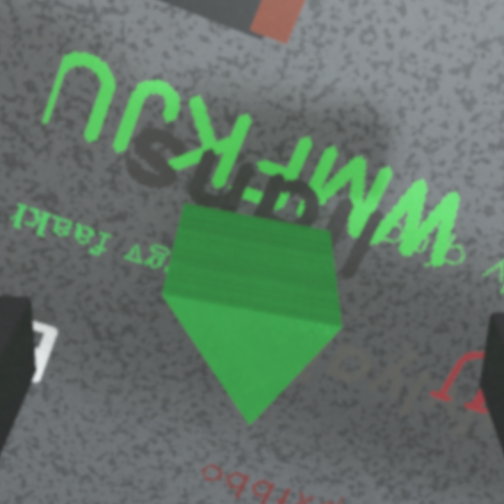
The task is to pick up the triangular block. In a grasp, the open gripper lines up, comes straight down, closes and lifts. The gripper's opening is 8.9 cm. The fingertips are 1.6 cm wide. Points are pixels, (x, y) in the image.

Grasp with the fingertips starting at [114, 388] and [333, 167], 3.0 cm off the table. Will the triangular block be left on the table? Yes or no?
No
